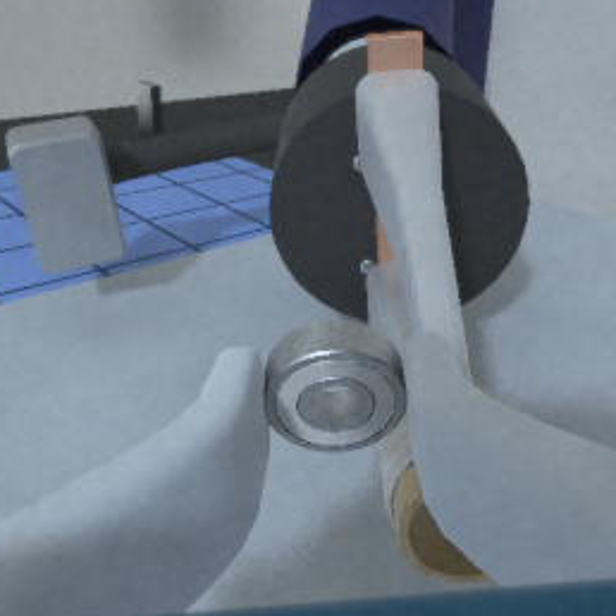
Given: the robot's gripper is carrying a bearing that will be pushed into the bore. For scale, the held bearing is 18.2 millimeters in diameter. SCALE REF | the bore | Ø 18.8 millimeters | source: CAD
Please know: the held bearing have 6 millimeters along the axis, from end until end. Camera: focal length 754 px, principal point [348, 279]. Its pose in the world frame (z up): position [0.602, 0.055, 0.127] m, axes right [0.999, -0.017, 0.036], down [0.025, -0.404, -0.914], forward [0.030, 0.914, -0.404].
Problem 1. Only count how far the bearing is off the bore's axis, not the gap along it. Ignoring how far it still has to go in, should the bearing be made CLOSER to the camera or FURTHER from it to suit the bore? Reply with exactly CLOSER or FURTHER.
FURTHER
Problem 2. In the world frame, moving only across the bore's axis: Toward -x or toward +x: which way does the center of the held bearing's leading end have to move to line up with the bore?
+x
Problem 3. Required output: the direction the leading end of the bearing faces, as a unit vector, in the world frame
[-0.04, 0.98, 0.21]
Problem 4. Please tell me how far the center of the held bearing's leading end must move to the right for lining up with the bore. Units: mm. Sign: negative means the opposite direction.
16
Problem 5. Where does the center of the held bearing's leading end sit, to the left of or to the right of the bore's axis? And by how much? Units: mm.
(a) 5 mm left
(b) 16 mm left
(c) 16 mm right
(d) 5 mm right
b
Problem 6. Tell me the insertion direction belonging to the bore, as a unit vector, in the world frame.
[0.00, 1.00, 0.01]
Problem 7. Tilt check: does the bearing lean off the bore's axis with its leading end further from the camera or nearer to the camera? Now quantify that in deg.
nearer, 12°
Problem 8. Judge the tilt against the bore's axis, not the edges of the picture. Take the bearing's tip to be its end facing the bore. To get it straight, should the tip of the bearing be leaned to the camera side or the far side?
Lean it 12° to the far side.
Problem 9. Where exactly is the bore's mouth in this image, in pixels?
[469, 531]
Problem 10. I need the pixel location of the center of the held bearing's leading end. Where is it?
[334, 372]
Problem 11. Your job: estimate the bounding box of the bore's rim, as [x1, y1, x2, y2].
[408, 482, 530, 576]
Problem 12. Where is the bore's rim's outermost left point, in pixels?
[408, 538]
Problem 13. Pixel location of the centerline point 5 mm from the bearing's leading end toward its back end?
[335, 400]
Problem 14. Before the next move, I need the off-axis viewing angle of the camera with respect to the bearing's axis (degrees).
43°
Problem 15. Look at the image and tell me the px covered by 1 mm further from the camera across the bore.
5.0
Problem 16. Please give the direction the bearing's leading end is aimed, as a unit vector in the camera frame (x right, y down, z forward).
[-0.05, -0.59, 0.81]
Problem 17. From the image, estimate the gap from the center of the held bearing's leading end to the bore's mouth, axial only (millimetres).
4 mm
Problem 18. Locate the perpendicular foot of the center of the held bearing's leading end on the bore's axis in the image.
[473, 549]
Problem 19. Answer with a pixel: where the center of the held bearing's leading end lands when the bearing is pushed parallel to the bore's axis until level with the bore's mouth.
[334, 358]
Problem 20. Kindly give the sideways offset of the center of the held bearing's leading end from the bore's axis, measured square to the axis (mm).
37 mm
